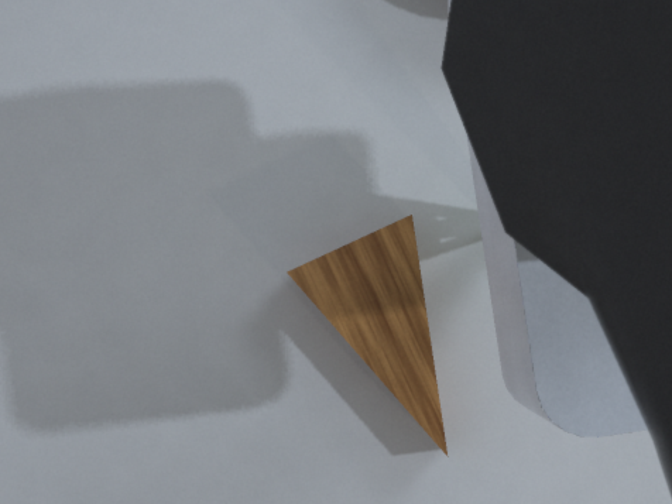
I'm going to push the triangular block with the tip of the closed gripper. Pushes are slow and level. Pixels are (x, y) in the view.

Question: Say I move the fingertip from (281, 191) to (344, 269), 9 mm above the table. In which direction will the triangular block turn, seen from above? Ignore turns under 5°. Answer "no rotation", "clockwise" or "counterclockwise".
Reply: no rotation
